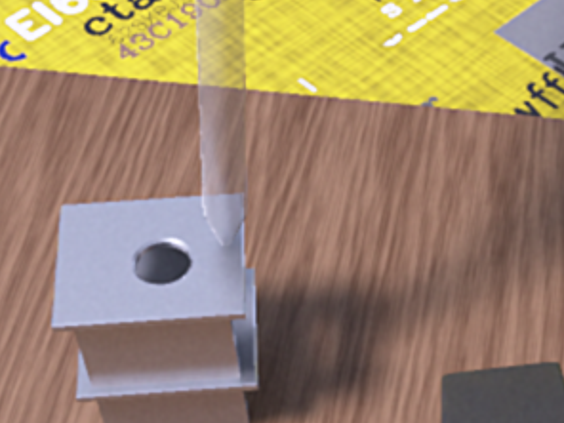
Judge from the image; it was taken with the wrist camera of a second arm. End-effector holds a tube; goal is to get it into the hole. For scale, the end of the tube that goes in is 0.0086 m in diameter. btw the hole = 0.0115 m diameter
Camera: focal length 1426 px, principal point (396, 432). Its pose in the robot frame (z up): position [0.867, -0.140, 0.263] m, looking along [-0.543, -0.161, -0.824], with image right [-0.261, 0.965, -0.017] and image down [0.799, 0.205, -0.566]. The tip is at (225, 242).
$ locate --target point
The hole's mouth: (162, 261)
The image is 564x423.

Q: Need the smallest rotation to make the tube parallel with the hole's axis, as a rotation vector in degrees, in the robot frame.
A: [3, 9, 0]
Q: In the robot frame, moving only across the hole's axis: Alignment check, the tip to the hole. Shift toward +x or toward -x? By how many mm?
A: 7.7 mm +x
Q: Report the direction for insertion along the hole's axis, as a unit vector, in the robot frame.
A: [0.00, 0.00, -1.00]
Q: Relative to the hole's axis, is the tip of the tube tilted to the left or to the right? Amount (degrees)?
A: 7° left
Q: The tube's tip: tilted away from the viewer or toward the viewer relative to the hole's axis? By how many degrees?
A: 7° toward
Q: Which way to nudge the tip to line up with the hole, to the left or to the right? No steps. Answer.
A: left
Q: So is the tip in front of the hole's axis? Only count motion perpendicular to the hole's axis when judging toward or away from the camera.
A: no
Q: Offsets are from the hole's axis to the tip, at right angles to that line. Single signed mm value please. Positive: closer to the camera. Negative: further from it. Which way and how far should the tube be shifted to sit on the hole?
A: 1.5
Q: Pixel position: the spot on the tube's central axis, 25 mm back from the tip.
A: (223, 142)
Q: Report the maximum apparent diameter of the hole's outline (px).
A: 57
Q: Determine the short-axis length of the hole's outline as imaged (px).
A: 42
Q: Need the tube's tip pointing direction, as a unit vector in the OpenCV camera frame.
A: [-0.07, 0.68, 0.73]
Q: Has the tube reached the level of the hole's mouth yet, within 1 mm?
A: yes
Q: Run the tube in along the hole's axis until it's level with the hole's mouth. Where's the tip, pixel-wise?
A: (226, 243)
